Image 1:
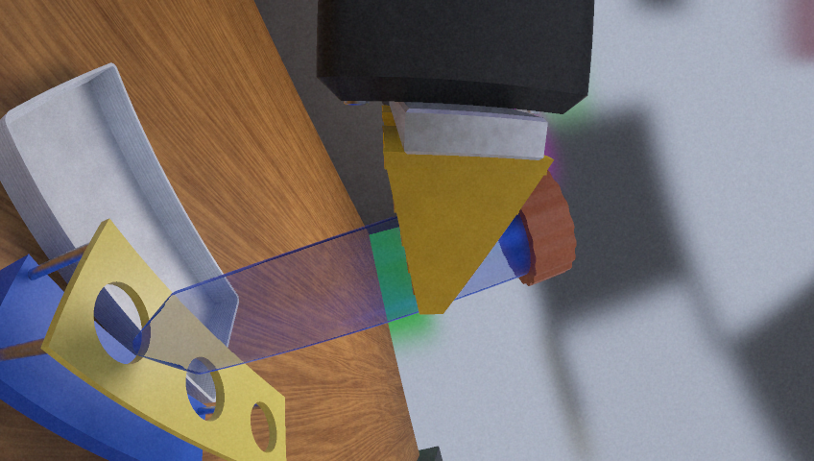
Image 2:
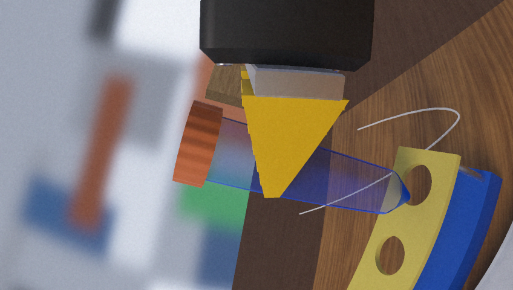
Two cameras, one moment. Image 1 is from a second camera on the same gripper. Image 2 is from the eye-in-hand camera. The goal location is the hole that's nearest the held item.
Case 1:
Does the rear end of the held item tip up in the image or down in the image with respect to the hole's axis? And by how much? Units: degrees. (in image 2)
Up, 1°
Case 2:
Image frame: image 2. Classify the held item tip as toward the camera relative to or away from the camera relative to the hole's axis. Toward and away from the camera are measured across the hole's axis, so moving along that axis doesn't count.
Away
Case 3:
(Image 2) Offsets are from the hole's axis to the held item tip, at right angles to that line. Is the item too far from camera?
Yes
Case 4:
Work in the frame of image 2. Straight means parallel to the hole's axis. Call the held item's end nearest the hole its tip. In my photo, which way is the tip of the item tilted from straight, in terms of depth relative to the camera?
Away from the camera
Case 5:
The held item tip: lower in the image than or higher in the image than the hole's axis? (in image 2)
Lower
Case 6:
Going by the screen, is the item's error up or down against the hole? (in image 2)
The error is down on the screen.
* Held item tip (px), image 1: (139, 346)
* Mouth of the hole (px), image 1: (123, 322)
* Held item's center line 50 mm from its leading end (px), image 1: (256, 312)
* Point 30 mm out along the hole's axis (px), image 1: (187, 307)
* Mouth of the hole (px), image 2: (414, 184)
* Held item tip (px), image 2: (406, 196)
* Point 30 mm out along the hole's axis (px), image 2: (385, 176)
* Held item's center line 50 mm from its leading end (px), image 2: (355, 184)
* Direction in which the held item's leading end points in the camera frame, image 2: [0.92, 0.26, 0.28]
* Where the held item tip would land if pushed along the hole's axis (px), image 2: (406, 196)
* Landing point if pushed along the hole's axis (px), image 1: (138, 346)
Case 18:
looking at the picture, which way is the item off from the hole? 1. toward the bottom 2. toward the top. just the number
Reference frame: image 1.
1
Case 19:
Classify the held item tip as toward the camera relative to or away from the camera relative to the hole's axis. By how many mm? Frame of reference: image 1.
Away, 5 mm
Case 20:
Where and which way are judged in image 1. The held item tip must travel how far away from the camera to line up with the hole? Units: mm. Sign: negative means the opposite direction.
-5
